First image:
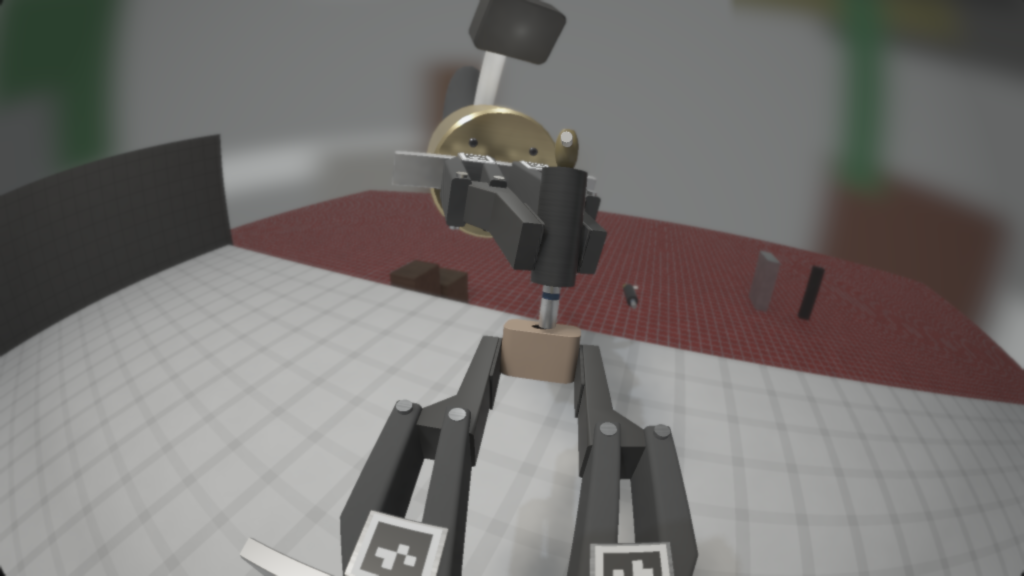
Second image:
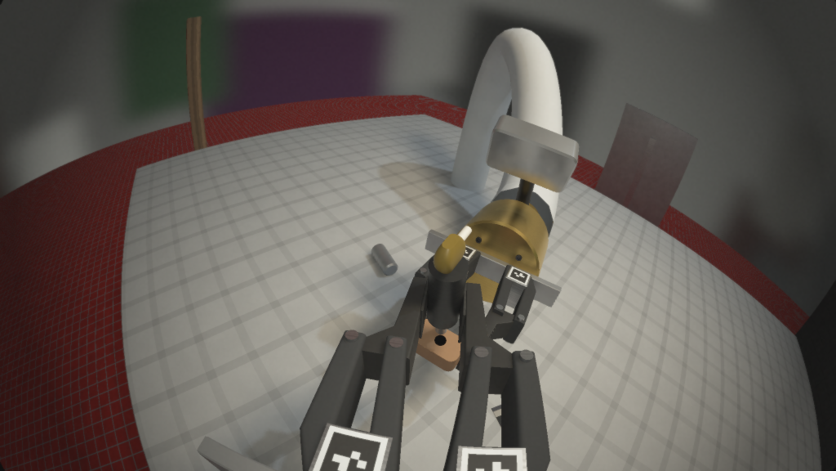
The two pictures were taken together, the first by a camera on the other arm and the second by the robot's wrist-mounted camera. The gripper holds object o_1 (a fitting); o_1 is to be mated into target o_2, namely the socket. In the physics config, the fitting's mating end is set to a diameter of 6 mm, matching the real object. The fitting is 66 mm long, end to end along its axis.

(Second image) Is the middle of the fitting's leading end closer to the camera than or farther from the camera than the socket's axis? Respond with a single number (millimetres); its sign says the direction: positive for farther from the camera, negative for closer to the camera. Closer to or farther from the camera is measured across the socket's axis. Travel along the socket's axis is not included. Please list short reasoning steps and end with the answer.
The second image: tip at (441,329), socket at (440,340)
The first image: tip at (547,326), socket at (540,327)
Let g be the gap along the axis, d the offset away from the second image's camera, and s the offset to the right in the second image
s ≈ -0.3 mm
In the second image it looks 5.6 mm out along the axis: 0.39 g + 0.92 d = 5.6
In the first image it looks 0.5 mm out along the axis: 0.97 g - 0.24 d - 0.1 s = 0.5
Solving: g = 1.8 mm, d = 5.3 mm
=> 5.3
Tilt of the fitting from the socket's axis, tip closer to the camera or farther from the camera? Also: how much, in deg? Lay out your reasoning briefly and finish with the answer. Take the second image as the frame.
If it were straight, the fitting would be seen about 25° from end-on
It's seen about 27° from end-on
Its rear end leans 27 - 25 = 2° farther from the camera, so its tip points closer to the camera
=> closer, 2°
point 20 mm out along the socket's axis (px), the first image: (545,271)
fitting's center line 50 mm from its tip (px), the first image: (564,178)
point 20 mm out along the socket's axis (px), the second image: (442,323)
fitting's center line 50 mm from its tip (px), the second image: (448,270)
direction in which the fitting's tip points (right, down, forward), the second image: [0.01, 0.71, 0.71]
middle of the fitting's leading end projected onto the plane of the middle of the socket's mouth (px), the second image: (441,331)
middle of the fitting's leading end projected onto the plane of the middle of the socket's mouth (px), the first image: (546,331)
